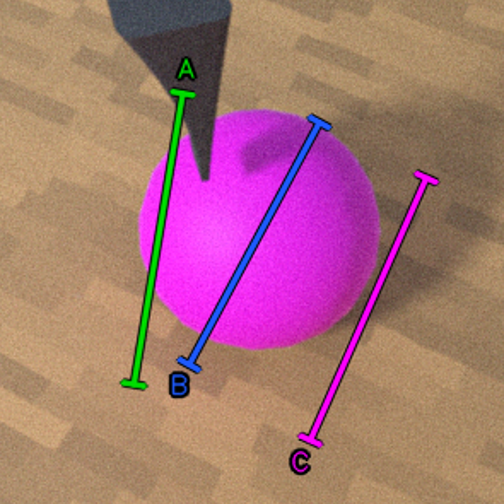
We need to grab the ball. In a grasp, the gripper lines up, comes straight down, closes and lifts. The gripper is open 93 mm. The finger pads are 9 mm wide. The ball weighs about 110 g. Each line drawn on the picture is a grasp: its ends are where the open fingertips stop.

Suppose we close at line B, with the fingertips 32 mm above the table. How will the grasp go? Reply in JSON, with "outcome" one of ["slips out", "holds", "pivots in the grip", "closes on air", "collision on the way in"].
{"outcome": "holds"}
